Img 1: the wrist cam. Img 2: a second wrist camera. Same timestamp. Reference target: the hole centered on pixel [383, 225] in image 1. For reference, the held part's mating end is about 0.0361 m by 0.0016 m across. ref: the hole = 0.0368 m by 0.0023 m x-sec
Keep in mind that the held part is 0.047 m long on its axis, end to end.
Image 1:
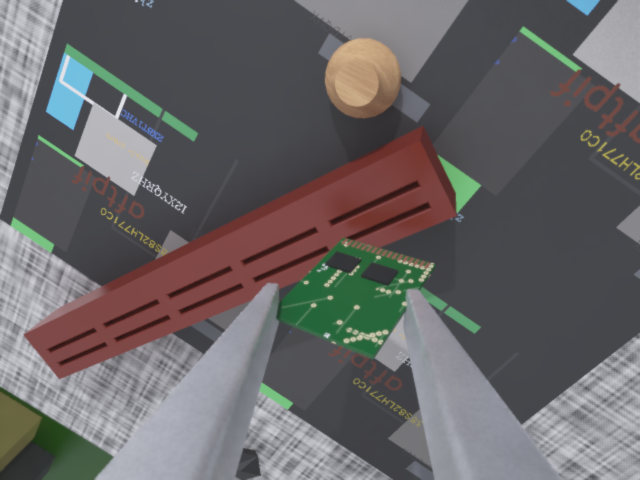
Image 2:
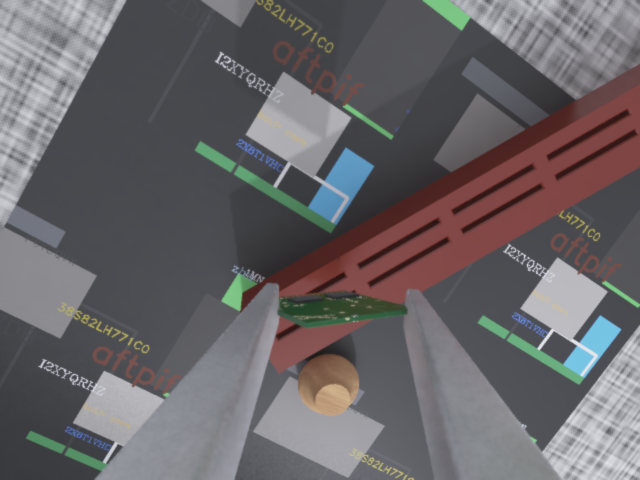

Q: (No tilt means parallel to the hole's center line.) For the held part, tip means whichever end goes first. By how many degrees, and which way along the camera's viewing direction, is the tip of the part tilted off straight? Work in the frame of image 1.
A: 15° toward the camera

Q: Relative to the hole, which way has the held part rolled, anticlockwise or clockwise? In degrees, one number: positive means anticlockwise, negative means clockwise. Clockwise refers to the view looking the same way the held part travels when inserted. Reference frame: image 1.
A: -30

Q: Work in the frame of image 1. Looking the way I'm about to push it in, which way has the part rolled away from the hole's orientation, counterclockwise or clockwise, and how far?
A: Clockwise, 30°.

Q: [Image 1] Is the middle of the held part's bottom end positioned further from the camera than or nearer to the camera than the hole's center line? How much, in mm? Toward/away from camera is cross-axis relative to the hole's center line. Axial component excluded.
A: further, 4 mm

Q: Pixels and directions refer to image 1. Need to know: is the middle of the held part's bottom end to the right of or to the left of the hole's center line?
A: right

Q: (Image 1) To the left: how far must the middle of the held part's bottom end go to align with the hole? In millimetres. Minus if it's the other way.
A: +4

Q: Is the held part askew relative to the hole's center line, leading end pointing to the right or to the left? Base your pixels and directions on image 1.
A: right
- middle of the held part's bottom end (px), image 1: [387, 251]
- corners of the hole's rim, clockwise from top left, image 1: [340, 241], [427, 203], [430, 208], [342, 245]
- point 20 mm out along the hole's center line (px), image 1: [376, 247]
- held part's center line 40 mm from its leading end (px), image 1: [329, 321]
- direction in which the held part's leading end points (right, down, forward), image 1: [0.53, -0.51, 0.68]
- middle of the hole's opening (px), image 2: [305, 297]
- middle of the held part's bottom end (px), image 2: [300, 296]
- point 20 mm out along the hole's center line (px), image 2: [310, 316]
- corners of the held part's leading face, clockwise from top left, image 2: [253, 299], [342, 290], [342, 294], [253, 304]
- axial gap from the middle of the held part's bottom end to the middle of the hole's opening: 12 mm
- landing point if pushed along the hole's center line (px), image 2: [297, 286]
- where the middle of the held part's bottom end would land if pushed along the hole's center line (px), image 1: [390, 238]
